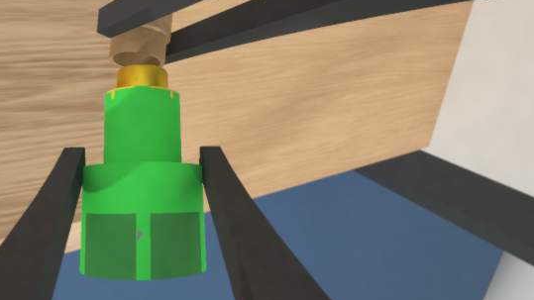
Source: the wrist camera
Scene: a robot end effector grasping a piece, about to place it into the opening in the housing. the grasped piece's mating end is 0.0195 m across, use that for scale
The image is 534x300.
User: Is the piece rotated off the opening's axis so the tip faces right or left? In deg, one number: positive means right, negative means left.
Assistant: -6
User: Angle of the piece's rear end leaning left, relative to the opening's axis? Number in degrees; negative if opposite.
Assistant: -6
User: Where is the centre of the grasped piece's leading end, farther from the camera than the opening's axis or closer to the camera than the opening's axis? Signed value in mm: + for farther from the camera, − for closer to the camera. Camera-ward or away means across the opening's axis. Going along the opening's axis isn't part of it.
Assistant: -14.1
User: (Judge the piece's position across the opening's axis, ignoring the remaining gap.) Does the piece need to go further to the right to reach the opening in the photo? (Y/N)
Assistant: N
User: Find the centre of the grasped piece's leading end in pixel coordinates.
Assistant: (142,72)
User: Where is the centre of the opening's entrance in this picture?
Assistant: (136,61)
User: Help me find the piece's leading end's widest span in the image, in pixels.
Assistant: 48 px
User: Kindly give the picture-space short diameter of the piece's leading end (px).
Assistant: 15 px
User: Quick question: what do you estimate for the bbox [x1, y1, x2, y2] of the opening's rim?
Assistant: [112, 52, 160, 69]
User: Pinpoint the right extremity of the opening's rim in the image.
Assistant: (160,64)
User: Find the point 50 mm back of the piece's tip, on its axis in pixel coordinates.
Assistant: (142,207)
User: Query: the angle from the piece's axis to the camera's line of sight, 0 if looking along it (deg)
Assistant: 72°
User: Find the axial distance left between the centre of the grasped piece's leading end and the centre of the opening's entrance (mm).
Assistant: 9.5 mm
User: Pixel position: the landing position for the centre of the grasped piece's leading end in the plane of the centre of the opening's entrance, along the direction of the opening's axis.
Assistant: (144,49)
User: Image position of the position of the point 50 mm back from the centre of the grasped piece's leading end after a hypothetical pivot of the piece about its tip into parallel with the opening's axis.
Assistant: (127,206)
